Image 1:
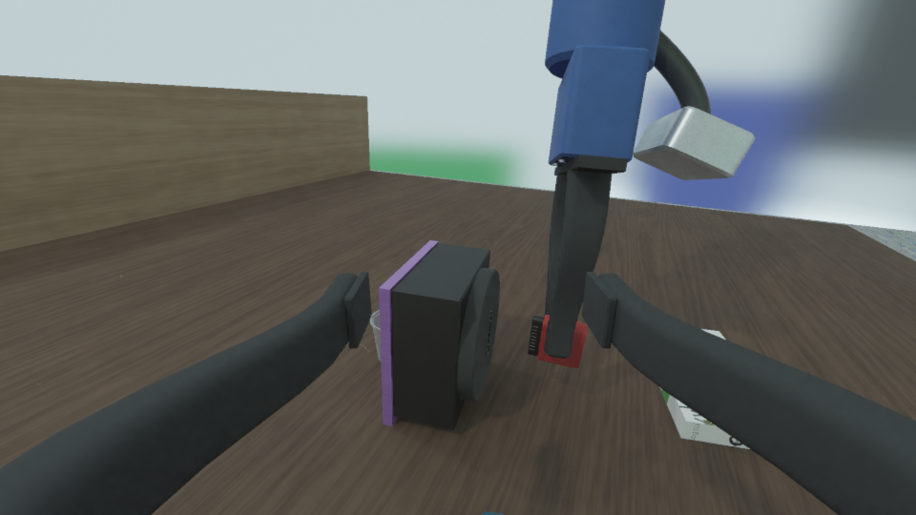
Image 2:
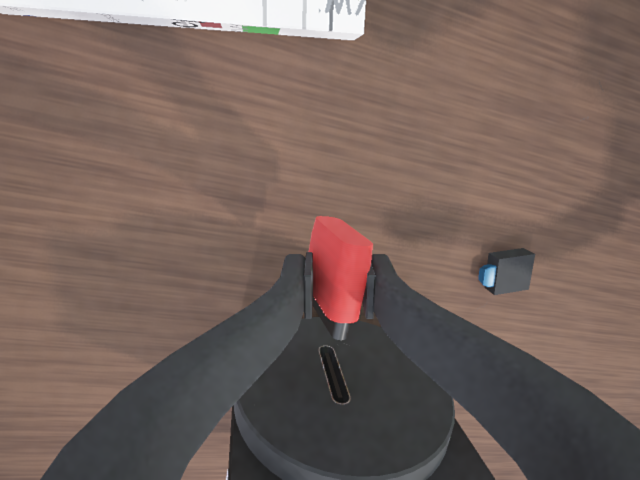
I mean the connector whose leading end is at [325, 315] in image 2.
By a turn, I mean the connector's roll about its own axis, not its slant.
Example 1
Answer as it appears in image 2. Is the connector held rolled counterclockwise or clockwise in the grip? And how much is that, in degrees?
Counterclockwise, 19.5°
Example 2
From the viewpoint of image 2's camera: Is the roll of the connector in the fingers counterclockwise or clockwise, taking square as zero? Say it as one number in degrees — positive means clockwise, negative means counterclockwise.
-19.5
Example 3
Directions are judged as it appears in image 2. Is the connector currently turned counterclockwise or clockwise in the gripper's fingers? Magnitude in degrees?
Counterclockwise, 19.5°
